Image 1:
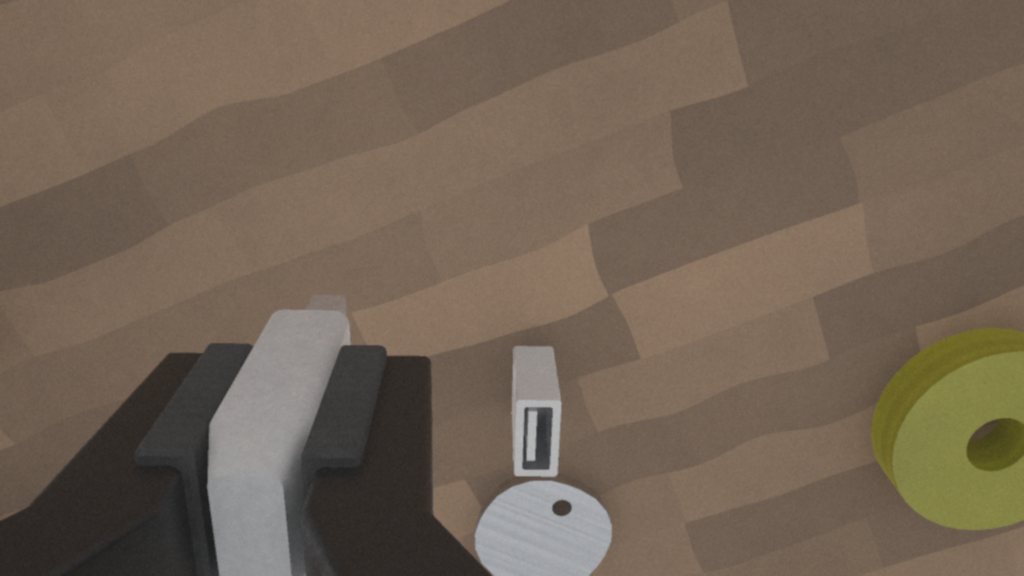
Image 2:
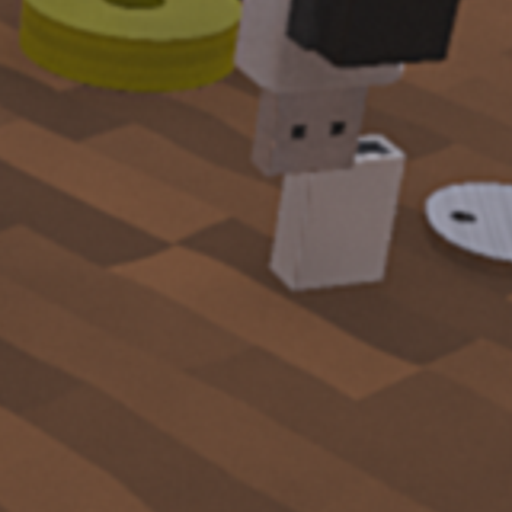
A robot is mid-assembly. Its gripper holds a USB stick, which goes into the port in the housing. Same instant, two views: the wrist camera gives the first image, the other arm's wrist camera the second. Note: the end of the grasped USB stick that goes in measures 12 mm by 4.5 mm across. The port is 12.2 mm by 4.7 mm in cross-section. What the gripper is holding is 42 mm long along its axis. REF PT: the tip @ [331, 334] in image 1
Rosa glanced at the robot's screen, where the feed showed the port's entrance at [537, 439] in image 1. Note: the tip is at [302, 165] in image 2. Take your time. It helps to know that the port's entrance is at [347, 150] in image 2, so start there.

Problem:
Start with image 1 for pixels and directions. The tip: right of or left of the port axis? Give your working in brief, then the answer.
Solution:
Tip at [331, 334], port at [537, 439]
Gap along the axis ≈ 13.7 mm
Pushed straight in, it lands at [347, 294]
Its miss has a component of 203.8 px left
Scale that way ≈ 6.29 px/mm
Offset = 203.8 / 6.29 = 32.4 mm
Answer: left

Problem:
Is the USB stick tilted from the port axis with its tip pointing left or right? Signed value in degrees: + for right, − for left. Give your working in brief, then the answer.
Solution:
Tip at [331, 334]
30 mm back along its center line: [281, 459]
If it were straight, that would be at [281, 459]
The difference has a component of 0.0 px left
At about 9.64 px/mm, that's 0.0 / 9.64 = 0.0 mm
Its tail end leans asin(0.0 / 30) = 0° that way
Answer: 0

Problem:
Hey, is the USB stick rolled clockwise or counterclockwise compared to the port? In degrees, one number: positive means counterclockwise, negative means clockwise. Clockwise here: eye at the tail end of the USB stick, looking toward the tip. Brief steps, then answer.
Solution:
Across its tip, its midline runs from [314, 333] to [347, 334]
Matched to the port, that would run from [314, 333] to [347, 334]
So it's rolled about 0°
Answer: 0

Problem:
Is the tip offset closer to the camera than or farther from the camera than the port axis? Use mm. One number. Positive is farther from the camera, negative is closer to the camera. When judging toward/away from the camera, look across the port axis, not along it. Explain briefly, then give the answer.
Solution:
Image 1: tip at [331, 334], port at [537, 439]
Image 2: tip at [302, 165], port at [347, 150]
Let g be the gap along the axis, d the offset away from image 1's camera, and s the offset to the right in image 1
s ≈ -32.4 mm
In image 1 it looks -16.6 mm out along the axis: 0.55 g + 0.82 d + 0.17 s = -16.6
In image 2 it looks -2.7 mm out along the axis: 0.92 g + 0.18 d + 0.35 s = -2.7
Solving: g = 13.9 mm, d = -22.8 mm
Answer: -22.8

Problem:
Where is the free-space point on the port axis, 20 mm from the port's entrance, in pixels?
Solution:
[544, 515]

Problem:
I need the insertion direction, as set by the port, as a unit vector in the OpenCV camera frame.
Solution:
[-0.02, -0.39, 0.92]

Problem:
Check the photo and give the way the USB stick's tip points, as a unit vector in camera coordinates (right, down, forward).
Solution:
[-0.02, -0.39, 0.92]

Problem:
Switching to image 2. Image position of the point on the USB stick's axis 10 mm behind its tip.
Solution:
[314, 89]

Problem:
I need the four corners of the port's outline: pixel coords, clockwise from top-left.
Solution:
[300, 146], [377, 139], [394, 153], [316, 160]

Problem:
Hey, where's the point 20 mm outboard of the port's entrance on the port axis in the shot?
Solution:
[370, 15]

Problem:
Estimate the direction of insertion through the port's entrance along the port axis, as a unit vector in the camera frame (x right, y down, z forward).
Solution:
[-0.07, 0.87, 0.48]

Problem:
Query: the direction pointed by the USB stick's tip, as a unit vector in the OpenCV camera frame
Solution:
[-0.07, 0.87, 0.48]

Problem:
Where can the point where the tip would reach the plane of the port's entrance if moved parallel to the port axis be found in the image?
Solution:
[286, 266]
